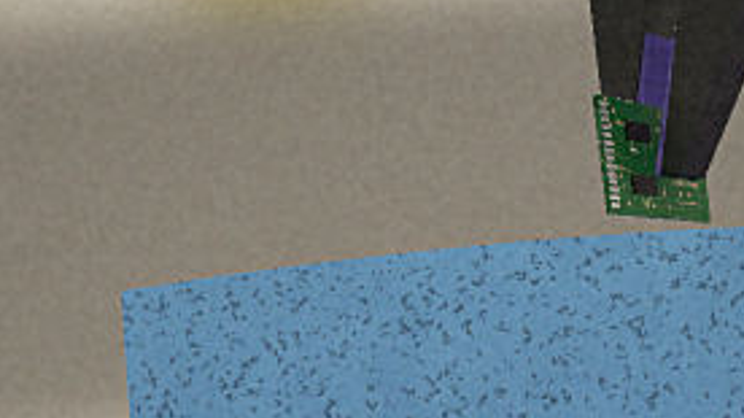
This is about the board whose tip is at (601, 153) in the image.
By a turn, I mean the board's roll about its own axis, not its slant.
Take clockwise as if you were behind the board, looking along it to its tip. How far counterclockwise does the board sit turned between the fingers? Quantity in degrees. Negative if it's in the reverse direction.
-17.5

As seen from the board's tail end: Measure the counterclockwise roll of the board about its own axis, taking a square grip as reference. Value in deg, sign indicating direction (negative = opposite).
-17.5

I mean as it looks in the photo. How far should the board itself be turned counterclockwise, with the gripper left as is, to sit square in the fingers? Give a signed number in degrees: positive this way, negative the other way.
-17.5
